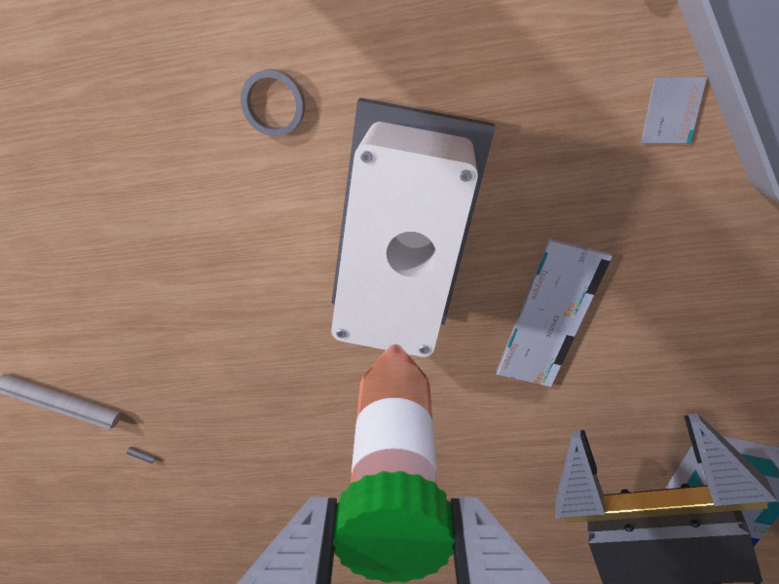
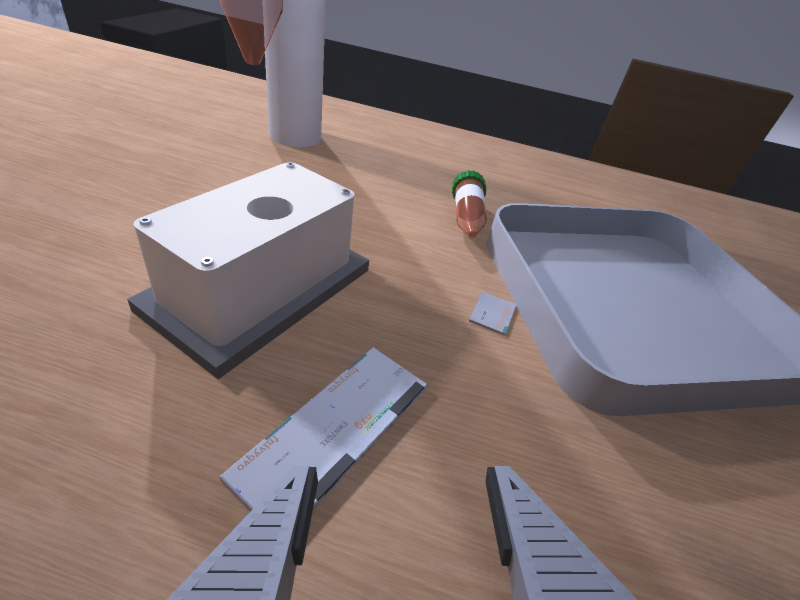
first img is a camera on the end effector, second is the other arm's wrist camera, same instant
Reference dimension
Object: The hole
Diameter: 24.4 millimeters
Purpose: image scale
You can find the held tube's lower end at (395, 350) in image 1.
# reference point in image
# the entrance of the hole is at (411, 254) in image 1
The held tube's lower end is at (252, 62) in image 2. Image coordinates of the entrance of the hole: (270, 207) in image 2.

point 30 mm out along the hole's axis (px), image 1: (406, 283)
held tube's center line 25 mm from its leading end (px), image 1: (394, 396)
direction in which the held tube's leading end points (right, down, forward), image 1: [0.02, -0.51, 0.86]
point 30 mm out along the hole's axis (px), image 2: (267, 155)
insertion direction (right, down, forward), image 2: [-0.14, 0.75, 0.65]
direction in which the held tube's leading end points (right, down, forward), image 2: [-0.21, 0.70, 0.68]
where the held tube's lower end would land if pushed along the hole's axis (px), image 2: (262, 211)
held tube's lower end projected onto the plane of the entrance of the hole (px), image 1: (408, 264)
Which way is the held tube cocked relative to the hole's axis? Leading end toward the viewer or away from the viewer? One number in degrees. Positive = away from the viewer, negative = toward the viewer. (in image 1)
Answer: -1
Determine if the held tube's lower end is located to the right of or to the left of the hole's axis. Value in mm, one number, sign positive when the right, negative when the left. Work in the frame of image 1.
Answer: -0.4
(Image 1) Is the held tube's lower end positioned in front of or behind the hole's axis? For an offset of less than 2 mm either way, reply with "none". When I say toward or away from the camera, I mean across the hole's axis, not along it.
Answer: behind
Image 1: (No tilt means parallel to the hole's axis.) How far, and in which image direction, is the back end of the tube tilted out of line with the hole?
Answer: 5° to the right
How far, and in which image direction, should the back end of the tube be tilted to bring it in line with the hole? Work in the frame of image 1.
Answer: 5° to the left
